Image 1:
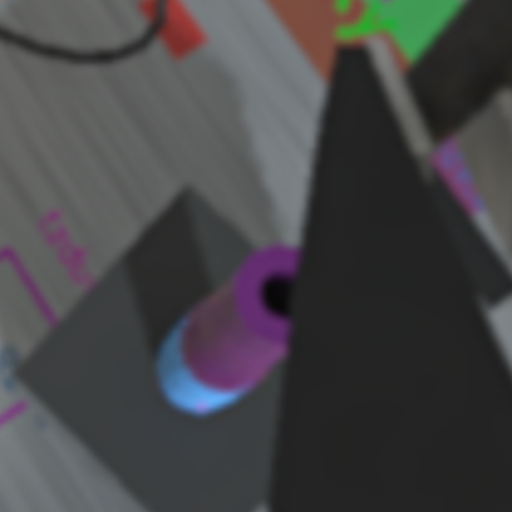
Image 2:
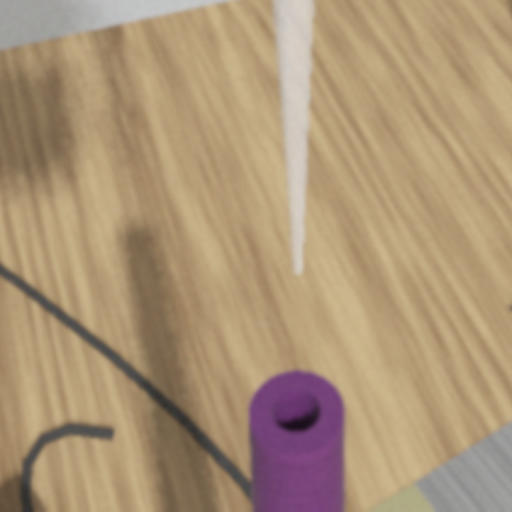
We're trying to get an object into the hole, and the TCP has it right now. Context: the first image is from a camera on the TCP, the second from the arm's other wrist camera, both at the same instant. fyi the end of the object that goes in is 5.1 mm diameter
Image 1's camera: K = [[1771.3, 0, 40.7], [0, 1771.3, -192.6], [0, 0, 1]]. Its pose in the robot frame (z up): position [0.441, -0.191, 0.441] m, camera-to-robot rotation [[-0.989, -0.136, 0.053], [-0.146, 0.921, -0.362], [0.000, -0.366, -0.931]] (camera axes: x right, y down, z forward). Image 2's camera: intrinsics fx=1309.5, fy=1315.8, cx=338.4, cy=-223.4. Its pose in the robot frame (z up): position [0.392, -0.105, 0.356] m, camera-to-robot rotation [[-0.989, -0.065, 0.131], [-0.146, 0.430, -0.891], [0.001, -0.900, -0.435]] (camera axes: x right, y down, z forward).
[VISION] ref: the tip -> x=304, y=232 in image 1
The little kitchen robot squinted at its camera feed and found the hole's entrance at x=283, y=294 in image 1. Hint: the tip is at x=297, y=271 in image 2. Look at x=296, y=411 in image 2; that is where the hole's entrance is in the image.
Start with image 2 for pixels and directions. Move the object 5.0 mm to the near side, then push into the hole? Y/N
Yes. It's already straight, so go ahead.
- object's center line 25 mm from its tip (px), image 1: x=337, y=199
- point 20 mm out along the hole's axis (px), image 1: x=305, y=275
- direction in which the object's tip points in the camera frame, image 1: [0.00, 0.37, 0.93]
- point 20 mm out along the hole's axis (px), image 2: x=294, y=297
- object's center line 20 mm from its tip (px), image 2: x=295, y=147
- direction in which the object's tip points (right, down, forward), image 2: [0.00, 0.90, 0.43]
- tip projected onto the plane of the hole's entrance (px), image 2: x=299, y=378
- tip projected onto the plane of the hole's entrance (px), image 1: x=283, y=254
